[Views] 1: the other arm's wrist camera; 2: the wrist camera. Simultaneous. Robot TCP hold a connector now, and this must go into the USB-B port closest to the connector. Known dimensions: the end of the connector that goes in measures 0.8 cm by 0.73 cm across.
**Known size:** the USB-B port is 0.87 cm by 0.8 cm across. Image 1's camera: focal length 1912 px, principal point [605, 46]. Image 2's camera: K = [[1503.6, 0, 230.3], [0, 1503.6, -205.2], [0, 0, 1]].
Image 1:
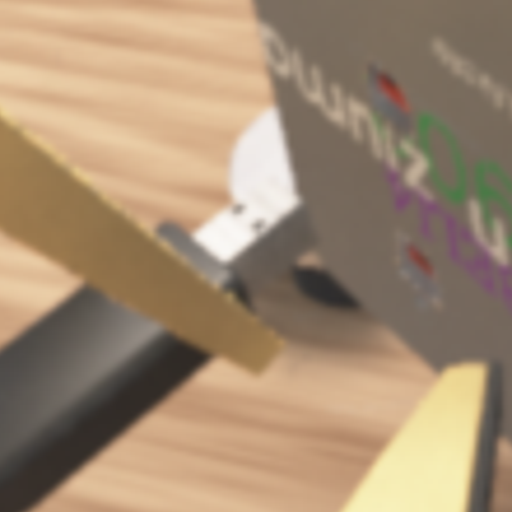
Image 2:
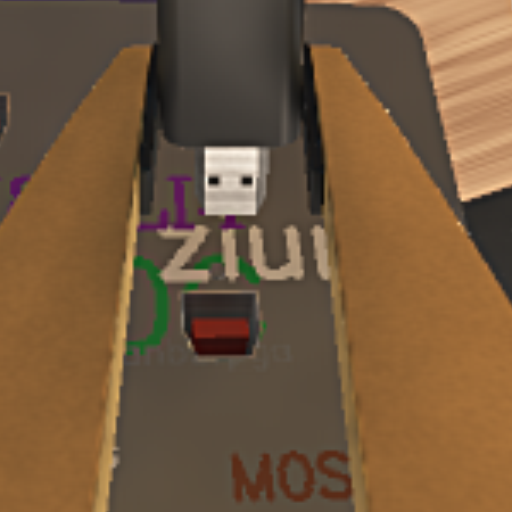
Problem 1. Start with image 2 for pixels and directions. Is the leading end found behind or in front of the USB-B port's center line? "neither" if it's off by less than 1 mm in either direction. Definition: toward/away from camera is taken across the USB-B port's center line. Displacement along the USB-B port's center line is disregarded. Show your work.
Image 2: leading end at [230, 189], USB-B port at [221, 324]
Image 1: leading end at [292, 206], USB-B port at [388, 98]
Let g be the gap along the axis, d the offset away from image 2's camera, and s the offset to the right in image 2
s ≈ -2.1 mm
In image 2 it looks 14.1 mm out along the axis: 0.51 g + 0.86 d + 0.01 s = 14.1
In image 1 it looks 15.9 mm out along the axis: 0.93 g + 0.32 d + 0.19 s = 15.9
Solving: g = 14.9 mm, d = 7.6 mm
So: behind
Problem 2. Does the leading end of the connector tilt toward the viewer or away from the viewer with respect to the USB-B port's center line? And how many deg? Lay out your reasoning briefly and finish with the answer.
Leading end at [230, 189]
20 mm back along its center line: [230, 60]
If it were straight, that would be at [253, 75]
The difference has a component of 11.4 px away from the viewer
At about 7.48 px/mm, that's 11.4 / 7.48 = 1.5 mm
Its tail end leans asin(1.5 / 20) = 4° that way, so its leading end points toward the viewer
So: toward, 4°
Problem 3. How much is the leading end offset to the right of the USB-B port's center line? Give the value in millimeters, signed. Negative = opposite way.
-2.1
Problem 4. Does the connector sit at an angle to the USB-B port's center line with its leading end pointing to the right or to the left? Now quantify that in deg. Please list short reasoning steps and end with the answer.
Leading end at [230, 189]
20 mm back along its center line: [230, 60]
If it were straight, that would be at [253, 75]
The difference has a component of 25.3 px to the left
At about 9.62 px/mm, that's 25.3 / 9.62 = 2.6 mm
Its tail end leans asin(2.6 / 20) = 7° that way, so its leading end points to the right
So: right, 7°
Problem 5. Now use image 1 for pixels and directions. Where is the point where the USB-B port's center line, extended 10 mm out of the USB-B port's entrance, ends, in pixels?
[318, 137]
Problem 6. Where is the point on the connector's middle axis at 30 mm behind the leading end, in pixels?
[86, 372]
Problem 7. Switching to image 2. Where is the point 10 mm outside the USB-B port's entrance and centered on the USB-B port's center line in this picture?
[232, 276]
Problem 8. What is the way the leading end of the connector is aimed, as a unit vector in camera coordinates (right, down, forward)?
[0.00, 0.82, 0.57]
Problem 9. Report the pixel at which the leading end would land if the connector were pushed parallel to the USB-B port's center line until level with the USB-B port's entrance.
[215, 264]
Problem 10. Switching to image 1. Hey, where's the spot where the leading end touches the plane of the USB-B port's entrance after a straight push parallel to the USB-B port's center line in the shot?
[397, 146]
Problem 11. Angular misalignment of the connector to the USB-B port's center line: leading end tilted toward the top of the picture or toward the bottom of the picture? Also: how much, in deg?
up, 9°
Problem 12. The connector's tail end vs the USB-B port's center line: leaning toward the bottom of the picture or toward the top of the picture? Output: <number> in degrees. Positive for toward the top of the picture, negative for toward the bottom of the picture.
-9
